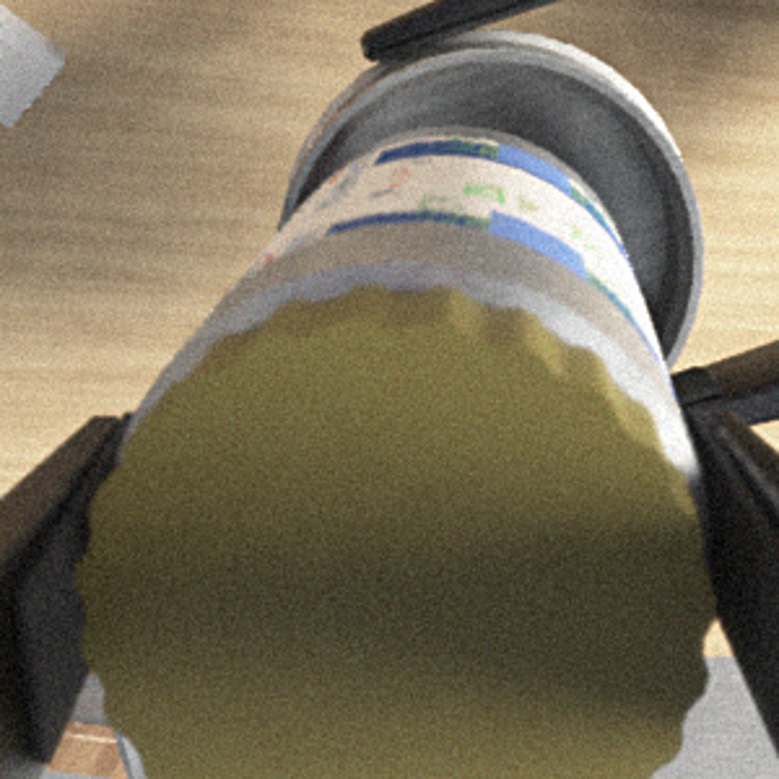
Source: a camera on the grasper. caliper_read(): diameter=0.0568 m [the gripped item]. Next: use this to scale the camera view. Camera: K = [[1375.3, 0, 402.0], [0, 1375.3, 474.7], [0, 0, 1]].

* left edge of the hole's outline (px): x=298, y=271
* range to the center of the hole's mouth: 22.5 cm

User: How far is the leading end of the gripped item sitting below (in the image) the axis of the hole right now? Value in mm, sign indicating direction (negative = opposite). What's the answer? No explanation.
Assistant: 4.5
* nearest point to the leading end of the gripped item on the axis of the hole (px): x=489, y=277
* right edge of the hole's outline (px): x=680, y=274

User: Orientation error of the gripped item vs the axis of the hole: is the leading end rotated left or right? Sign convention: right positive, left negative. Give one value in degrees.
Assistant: 2.7

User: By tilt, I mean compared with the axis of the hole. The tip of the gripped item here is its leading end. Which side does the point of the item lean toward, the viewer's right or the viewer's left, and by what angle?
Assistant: The viewer's right, 2.7°

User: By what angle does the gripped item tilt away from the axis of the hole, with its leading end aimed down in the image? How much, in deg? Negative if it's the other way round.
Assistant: 0.5

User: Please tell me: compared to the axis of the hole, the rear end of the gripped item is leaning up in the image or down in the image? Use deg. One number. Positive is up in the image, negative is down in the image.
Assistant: 0.5
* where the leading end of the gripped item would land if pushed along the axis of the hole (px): x=453, y=300
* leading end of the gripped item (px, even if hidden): x=453, y=304
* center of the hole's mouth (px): x=488, y=272
